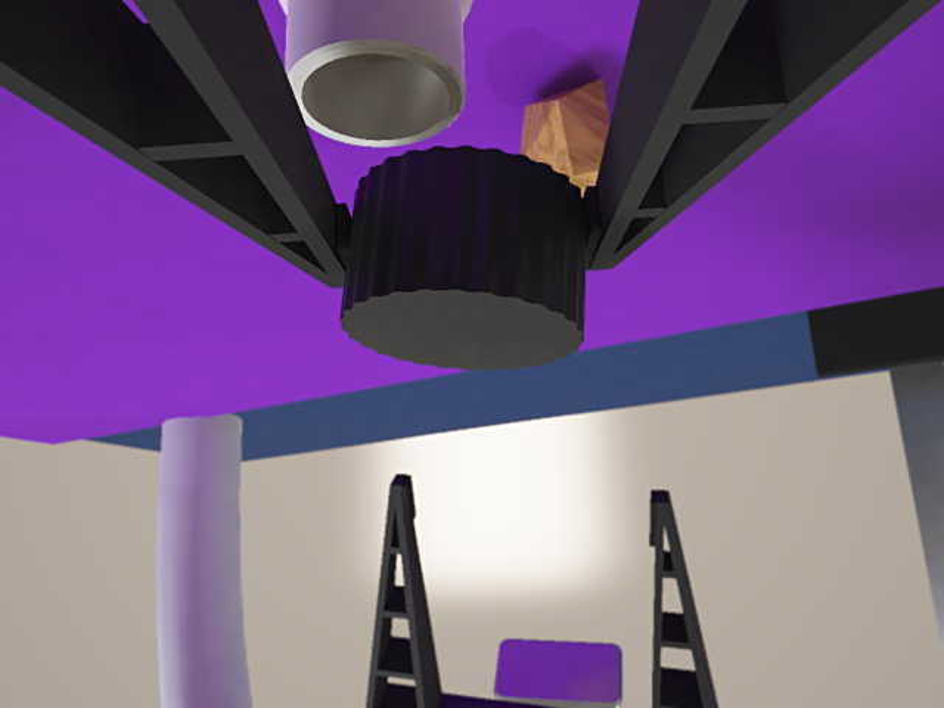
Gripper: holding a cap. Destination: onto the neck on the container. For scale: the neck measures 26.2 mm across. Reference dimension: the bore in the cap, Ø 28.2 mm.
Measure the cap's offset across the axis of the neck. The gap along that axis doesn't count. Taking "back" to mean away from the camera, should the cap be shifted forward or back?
forward

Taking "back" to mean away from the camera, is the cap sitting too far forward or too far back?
too far back

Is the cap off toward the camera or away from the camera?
away from the camera

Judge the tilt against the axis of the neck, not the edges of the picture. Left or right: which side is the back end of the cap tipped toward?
Left

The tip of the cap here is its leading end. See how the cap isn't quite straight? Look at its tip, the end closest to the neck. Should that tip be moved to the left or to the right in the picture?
Left

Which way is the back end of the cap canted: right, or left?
It's canted left.

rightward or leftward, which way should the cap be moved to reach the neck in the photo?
leftward

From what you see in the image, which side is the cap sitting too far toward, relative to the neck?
The right
